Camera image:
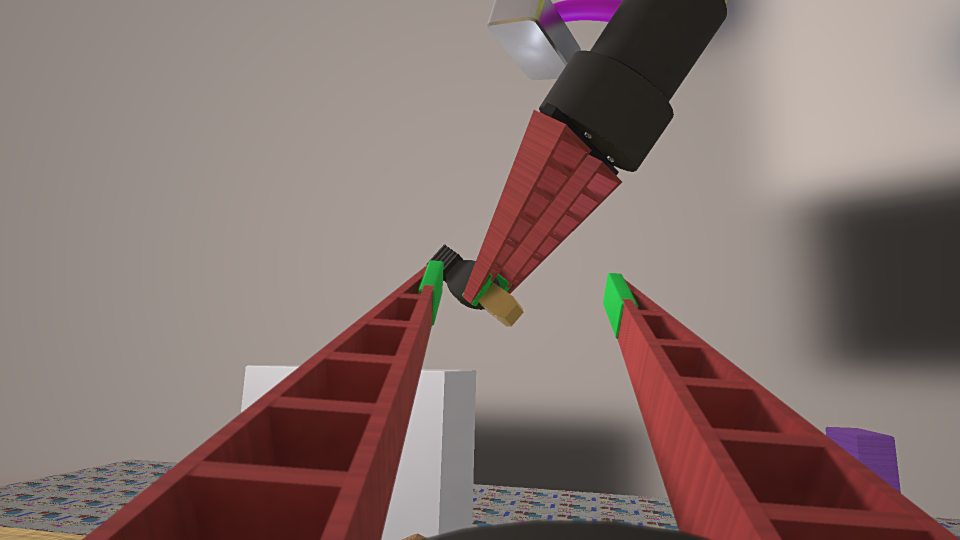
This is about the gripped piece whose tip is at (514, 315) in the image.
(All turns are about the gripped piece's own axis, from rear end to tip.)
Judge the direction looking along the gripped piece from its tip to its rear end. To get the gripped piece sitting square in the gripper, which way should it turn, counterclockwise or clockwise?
Counterclockwise
